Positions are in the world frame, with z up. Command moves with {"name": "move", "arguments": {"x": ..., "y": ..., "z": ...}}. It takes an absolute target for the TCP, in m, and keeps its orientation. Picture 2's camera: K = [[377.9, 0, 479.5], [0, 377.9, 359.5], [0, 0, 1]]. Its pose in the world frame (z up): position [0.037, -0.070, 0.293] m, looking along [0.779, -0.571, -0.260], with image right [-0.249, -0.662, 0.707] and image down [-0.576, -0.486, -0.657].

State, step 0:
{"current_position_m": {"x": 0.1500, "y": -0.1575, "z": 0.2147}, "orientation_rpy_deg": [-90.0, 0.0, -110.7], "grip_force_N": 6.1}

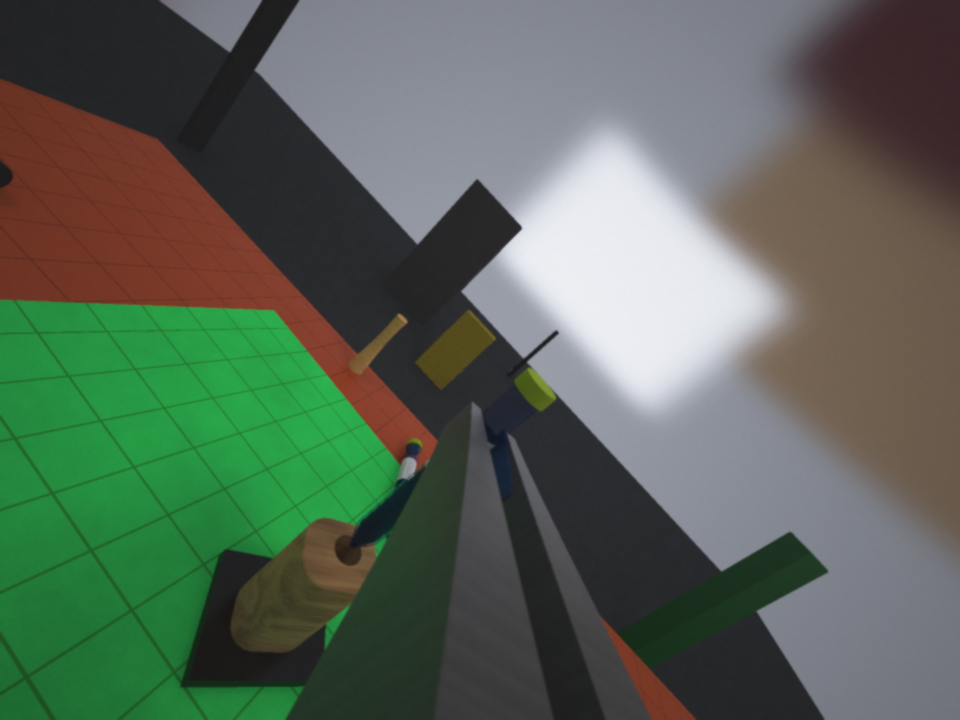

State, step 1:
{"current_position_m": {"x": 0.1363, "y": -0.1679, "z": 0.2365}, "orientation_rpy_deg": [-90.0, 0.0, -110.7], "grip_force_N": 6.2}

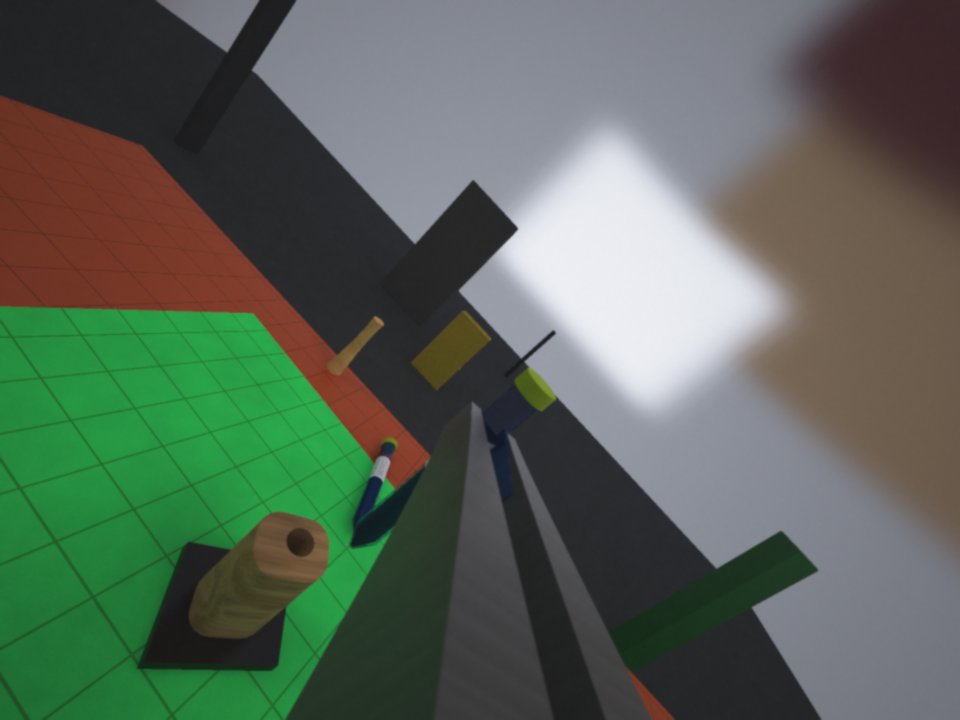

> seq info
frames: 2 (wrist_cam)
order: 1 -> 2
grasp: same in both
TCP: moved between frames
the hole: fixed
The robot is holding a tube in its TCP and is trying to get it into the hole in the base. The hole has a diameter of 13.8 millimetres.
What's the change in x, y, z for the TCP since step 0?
{"x": -0.0137, "y": -0.0104, "z": 0.0218}
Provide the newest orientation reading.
[-90.0, 0.0, -110.7]
